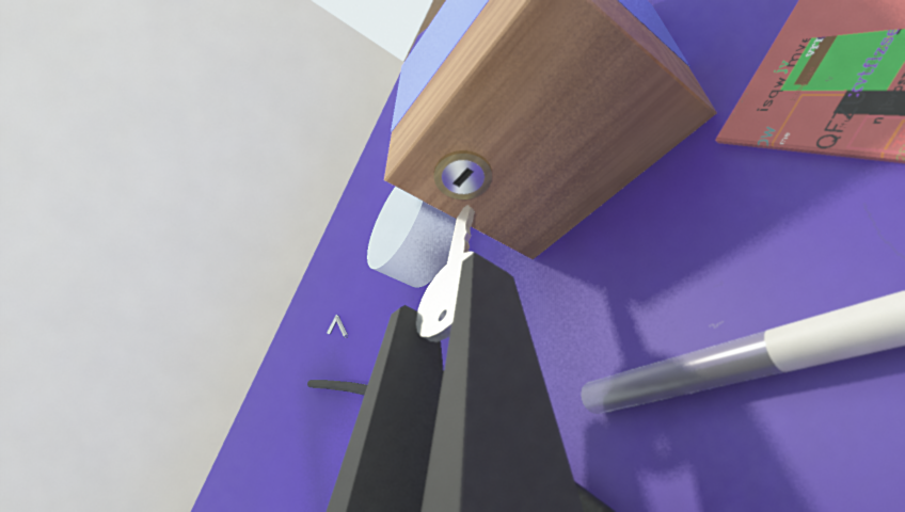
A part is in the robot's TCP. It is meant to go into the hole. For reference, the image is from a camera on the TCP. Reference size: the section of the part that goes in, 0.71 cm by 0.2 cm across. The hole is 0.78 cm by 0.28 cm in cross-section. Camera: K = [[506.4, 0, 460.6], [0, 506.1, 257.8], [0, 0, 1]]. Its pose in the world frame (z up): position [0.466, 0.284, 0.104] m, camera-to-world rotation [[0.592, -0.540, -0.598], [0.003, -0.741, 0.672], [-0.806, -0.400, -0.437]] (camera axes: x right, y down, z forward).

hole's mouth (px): [463, 177]
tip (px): [467, 208]
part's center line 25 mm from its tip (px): [457, 263]
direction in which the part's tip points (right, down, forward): [0.13, -0.70, 0.70]
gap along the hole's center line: 2 mm
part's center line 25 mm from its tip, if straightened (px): [468, 266]
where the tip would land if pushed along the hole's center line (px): [467, 204]
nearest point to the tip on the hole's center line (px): [463, 181]
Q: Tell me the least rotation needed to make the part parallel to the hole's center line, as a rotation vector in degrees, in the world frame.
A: [7, 0, 2]
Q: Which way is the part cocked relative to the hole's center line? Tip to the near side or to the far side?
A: far side
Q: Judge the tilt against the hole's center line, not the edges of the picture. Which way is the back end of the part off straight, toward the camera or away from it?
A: Toward the camera, by 3°.
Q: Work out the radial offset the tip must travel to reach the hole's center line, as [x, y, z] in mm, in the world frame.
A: [8.0, 0.0, 7.8]
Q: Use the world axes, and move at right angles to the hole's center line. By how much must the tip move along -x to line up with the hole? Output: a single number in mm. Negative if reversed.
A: -8
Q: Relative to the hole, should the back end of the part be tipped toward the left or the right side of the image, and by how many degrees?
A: Toward the right side, 7 degrees
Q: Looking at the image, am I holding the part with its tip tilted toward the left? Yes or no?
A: No
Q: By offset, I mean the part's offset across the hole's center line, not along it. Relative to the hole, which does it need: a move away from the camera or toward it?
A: toward
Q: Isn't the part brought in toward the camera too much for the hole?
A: No
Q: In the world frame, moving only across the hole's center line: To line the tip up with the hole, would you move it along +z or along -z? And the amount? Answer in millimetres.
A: +z, 8 mm
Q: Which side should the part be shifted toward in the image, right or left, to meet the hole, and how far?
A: Left, 1 mm
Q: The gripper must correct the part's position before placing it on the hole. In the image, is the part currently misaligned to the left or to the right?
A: To the right
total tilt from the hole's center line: 8°
